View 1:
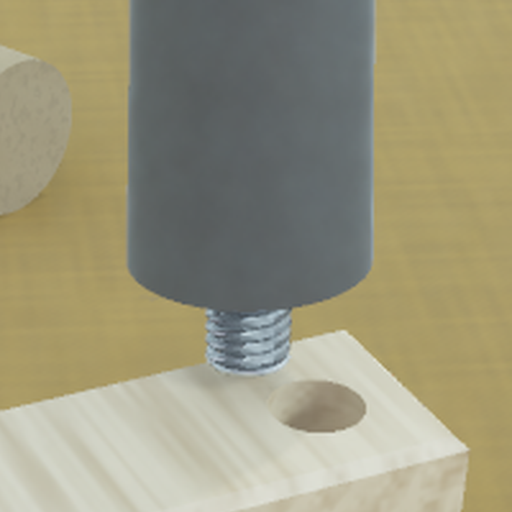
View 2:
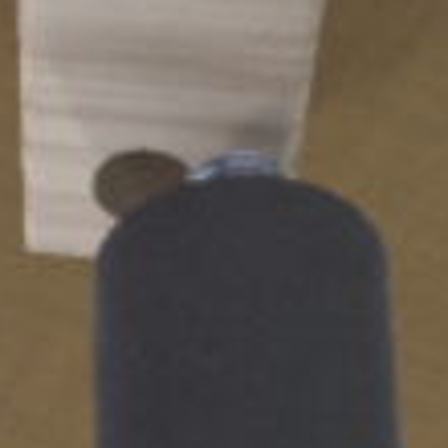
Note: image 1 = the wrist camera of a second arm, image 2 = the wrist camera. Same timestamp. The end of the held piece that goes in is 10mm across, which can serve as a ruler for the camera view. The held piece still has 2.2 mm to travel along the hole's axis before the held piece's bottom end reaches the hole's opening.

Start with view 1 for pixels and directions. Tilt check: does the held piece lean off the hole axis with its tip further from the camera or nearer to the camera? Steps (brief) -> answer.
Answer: If it were straight, the held piece would be seen about 58° from end-on
It's seen about 63° from end-on
Its tail end leans 63 - 58 = 5° further from the camera, so its tip points nearer to the camera
So: nearer
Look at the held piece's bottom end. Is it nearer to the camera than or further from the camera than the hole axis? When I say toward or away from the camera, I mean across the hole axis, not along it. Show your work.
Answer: View 1: tip at (248, 359), hole at (316, 405)
View 2: tip at (235, 183), hole at (146, 189)
Let g be the gap along the axis, d the offset away from view 1's camera, and s the offset to the right in view 1
s ≈ -8.2 mm
In view 1 it looks 4.8 mm out along the axis: 0.84 g + 0.54 d + 0.01 s = 4.8
In view 2 it looks 8.6 mm across the axis (right is positive): 0.89 d - 0.46 s = 8.6
Solving: g = 2.3 mm, d = 5.4 mm
So: further
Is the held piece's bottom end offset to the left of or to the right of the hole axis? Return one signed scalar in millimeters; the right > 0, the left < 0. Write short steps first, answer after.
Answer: Tip at (248, 359), hole at (316, 405)
Gap along the axis ≈ 2.2 mm
Pushed straight in, it lands at (246, 375)
Its miss has a component of 72.0 px to the left
Scale that way ≈ 8.77 px/mm
Offset = 72.0 / 8.77 = 8.2 mm
So: -8.2
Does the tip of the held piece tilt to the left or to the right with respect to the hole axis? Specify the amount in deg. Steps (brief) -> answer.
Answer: Tip at (248, 359)
30 mm back along its center line: (250, 109)
If it were straight, that would be at (263, 118)
The difference has a component of 14.0 px to the left
At about 9.35 px/mm, that's 14.0 / 9.35 = 1.5 mm
Its tail end leans asin(1.5 / 30) = 3° that way, so its tip points to the right
So: right, 3°
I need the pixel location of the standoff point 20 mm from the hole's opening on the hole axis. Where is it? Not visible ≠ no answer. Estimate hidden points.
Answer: (330, 249)
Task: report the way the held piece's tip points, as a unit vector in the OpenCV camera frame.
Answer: [0.04, 0.83, 0.56]
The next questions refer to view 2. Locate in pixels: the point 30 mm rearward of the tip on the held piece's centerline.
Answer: (245, 430)
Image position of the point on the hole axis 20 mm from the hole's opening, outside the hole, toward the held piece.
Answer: (125, 341)
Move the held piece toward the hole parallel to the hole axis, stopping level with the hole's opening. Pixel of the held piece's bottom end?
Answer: (237, 167)
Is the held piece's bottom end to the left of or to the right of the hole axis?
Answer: right
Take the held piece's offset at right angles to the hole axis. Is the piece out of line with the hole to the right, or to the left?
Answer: right
